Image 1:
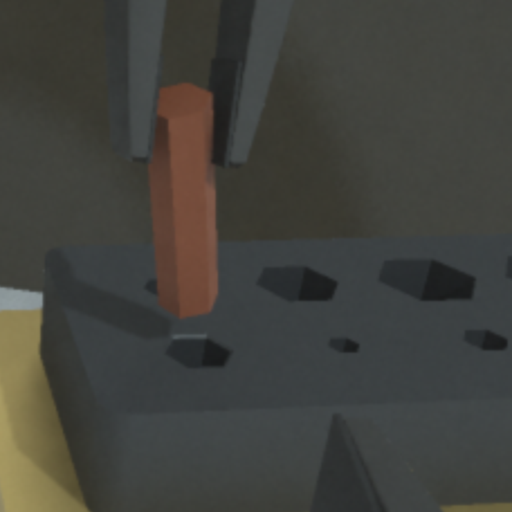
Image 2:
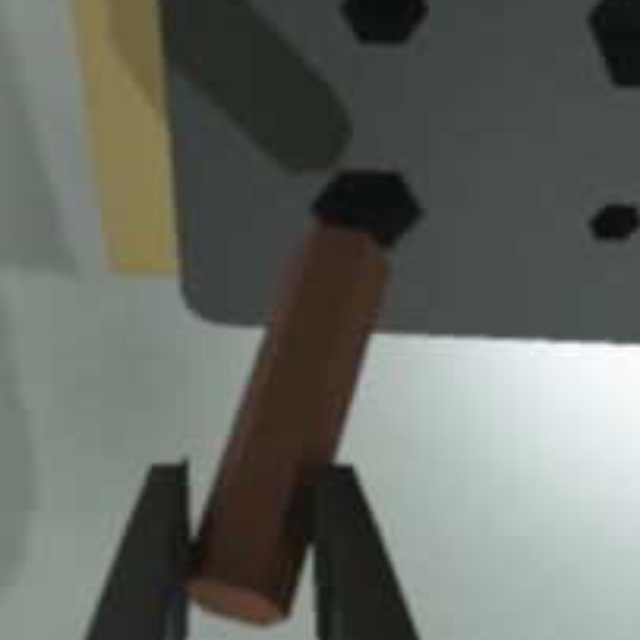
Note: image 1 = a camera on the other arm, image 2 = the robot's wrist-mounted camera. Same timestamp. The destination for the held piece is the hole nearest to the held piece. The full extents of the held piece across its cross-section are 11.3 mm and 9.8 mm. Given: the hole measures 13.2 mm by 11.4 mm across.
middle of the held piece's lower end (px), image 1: [188, 299]
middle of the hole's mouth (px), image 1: [198, 350]
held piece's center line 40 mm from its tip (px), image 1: [178, 114]
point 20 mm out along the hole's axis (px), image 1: [211, 256]
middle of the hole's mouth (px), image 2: [365, 211]
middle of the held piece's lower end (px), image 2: [342, 256]
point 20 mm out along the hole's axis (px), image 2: [363, 333]
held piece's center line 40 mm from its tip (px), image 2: [240, 579]
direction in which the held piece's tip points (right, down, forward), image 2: [0.28, -0.85, 0.45]
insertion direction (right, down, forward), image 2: [0.08, -0.78, 0.62]
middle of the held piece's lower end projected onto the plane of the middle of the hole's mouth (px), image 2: [344, 197]
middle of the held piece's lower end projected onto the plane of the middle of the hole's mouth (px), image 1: [181, 345]
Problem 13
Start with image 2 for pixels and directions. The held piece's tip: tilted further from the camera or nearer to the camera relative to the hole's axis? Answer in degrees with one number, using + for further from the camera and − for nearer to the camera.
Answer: -9.9
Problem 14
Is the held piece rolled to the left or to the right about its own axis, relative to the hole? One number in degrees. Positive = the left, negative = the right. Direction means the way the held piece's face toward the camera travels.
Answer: -0.3
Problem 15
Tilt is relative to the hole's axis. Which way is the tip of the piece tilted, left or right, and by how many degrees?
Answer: Right, 12.5 degrees
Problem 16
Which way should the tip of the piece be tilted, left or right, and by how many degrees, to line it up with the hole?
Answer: Left, 12.5 degrees
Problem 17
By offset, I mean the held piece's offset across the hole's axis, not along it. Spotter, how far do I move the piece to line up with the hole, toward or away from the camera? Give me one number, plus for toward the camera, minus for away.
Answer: -2 mm
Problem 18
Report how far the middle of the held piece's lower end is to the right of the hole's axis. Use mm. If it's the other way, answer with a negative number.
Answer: -3
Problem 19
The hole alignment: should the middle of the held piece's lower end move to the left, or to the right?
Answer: right
